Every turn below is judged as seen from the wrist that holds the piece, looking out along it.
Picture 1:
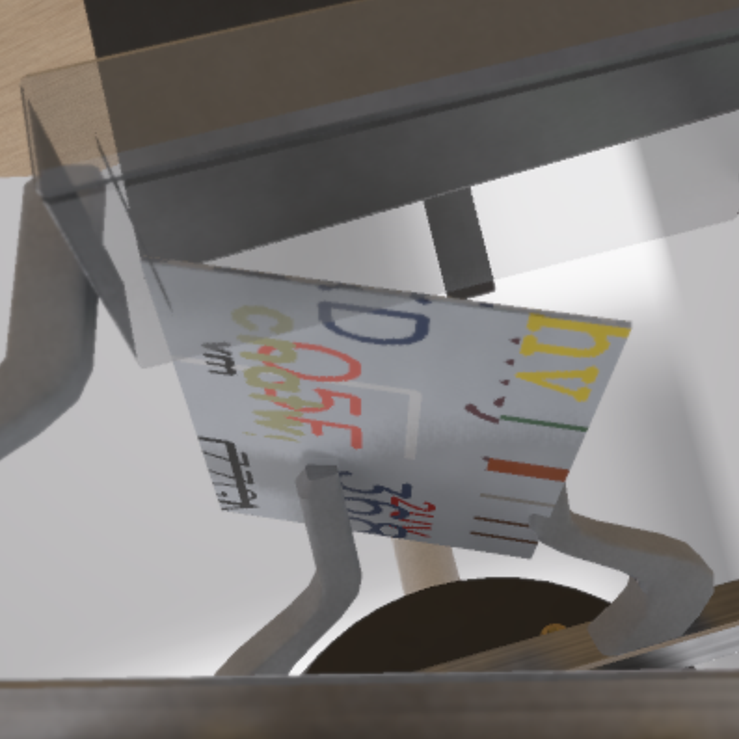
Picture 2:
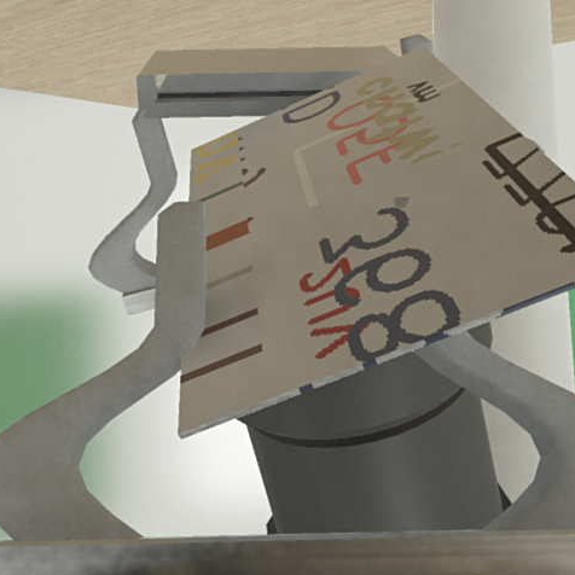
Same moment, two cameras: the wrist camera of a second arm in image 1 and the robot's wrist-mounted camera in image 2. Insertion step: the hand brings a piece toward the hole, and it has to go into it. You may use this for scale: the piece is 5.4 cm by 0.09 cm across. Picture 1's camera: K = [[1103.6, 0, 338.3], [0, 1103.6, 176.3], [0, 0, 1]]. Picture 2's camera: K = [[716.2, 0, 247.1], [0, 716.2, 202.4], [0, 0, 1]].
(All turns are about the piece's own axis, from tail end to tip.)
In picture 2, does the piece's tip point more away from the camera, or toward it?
Away
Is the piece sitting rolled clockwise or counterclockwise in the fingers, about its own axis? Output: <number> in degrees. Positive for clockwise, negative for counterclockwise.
-23
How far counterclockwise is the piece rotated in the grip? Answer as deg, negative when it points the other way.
23
